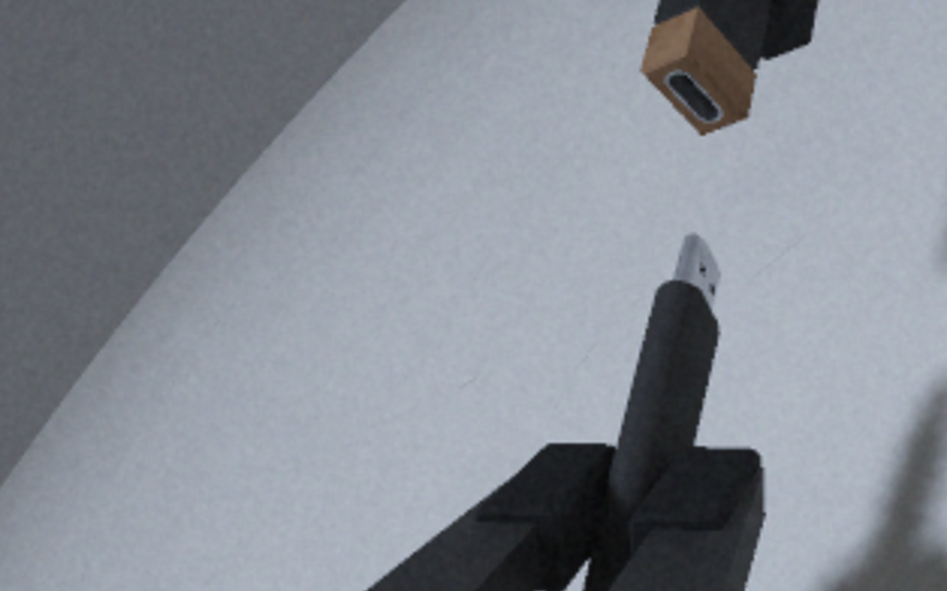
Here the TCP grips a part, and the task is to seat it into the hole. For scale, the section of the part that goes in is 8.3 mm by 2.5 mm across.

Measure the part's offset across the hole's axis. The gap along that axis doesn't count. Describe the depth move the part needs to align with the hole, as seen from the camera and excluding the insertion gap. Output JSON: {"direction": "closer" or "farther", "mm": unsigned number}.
{"direction": "closer", "mm": 2.1}
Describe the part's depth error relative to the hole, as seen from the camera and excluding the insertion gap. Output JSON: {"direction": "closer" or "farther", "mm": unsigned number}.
{"direction": "farther", "mm": 2.1}
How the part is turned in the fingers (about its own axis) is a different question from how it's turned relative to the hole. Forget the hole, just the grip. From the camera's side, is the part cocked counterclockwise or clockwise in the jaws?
counterclockwise
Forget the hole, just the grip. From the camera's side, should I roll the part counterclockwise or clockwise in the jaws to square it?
clockwise
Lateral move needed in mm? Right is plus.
-4.6 mm
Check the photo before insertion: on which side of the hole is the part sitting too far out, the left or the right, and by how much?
The right, 4.6 mm
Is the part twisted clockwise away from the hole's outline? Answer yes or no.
Yes
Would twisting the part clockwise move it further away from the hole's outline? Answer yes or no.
Yes
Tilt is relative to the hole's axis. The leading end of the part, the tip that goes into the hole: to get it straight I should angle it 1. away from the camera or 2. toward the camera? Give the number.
1
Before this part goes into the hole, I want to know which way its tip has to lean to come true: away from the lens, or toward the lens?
Away from the lens
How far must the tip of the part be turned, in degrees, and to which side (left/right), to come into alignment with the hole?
3 degrees, left
